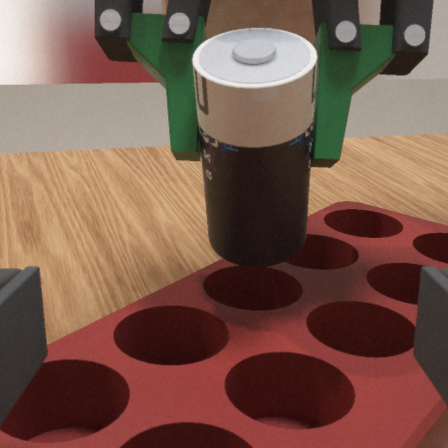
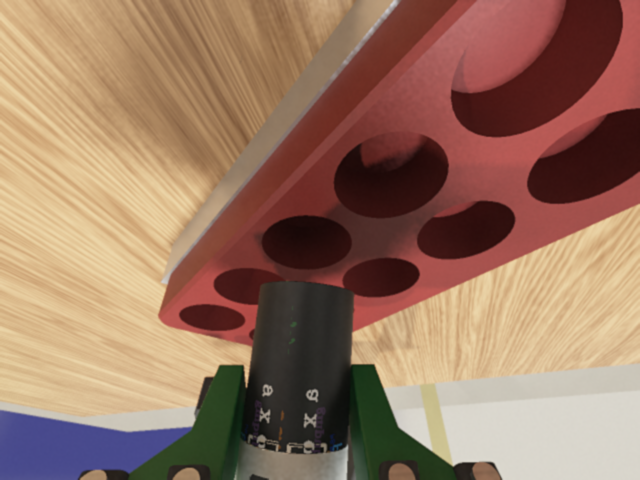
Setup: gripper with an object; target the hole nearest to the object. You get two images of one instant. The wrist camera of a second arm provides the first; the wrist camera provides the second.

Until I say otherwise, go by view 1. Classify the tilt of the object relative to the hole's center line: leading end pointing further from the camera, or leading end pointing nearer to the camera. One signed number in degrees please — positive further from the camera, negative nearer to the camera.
+20
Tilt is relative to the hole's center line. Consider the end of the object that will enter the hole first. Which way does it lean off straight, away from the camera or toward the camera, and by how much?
Away from the camera, 20°
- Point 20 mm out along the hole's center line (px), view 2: (306, 304)
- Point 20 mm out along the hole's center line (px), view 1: (257, 218)
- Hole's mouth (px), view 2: (307, 245)
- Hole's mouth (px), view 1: (252, 286)
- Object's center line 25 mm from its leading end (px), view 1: (256, 155)
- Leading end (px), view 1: (257, 234)
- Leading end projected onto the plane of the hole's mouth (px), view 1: (253, 286)
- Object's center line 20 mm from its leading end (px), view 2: (300, 366)
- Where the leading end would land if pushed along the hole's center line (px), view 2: (307, 245)
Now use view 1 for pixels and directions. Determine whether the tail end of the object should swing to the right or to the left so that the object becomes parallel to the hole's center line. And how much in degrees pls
4° right
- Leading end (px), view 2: (307, 289)
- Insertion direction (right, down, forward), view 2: [-0.02, -0.79, 0.61]
